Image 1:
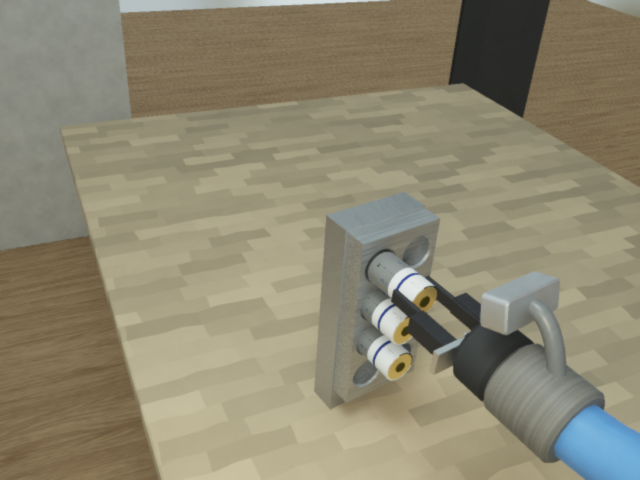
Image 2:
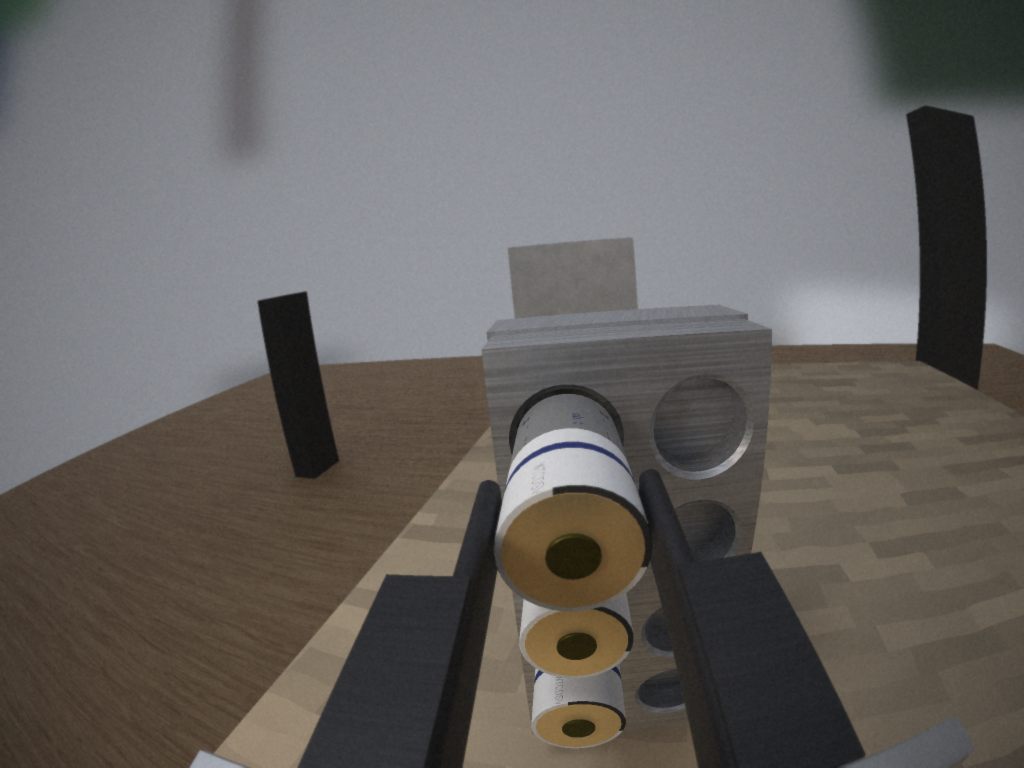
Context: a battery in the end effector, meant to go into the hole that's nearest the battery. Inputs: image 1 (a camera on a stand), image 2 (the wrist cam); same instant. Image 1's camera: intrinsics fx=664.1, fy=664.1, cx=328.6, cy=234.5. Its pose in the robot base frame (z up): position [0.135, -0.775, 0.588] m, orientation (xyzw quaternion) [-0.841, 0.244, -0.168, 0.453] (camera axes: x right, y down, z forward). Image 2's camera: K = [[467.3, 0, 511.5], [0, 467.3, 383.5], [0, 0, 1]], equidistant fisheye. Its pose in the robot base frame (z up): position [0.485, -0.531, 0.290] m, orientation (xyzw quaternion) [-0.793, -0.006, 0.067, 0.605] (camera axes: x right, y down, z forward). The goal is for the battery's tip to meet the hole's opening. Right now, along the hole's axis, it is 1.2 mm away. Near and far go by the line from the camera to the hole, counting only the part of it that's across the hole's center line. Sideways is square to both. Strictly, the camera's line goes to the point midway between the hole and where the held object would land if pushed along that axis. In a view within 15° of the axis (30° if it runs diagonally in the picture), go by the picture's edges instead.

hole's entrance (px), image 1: (380, 265)
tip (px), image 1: (381, 266)
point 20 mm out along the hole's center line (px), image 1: (393, 276)
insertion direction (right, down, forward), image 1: [-0.57, -0.47, 0.68]
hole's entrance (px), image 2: (566, 440)
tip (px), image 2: (567, 442)
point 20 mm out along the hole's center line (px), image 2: (568, 466)
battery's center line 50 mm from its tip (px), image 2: (571, 526)
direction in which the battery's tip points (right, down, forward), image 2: [0.09, -0.27, 0.96]
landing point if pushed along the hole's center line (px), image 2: (566, 440)
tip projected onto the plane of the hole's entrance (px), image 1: (380, 266)
